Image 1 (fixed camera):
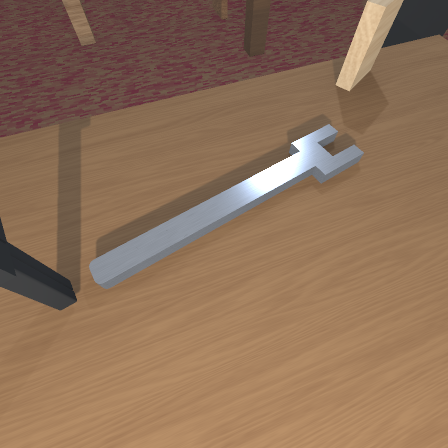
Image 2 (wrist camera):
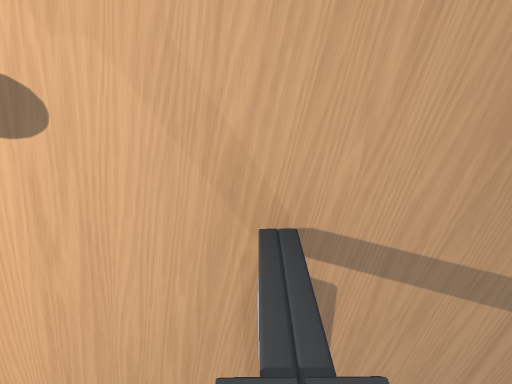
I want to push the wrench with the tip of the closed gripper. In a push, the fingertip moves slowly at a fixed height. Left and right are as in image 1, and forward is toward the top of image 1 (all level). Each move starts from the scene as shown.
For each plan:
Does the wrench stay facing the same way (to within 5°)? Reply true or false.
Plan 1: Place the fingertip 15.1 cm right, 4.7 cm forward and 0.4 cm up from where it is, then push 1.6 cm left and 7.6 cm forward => false
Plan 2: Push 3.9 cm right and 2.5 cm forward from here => true
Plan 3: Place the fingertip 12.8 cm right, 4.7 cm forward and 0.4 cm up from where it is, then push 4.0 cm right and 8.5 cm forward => true
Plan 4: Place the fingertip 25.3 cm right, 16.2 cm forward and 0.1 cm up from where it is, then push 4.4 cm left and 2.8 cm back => true
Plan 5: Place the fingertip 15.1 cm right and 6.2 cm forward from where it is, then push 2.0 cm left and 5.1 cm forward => false
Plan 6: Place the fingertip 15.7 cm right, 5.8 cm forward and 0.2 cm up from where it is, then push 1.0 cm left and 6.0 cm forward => true
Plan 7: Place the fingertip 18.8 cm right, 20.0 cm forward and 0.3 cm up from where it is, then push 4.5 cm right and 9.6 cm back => false
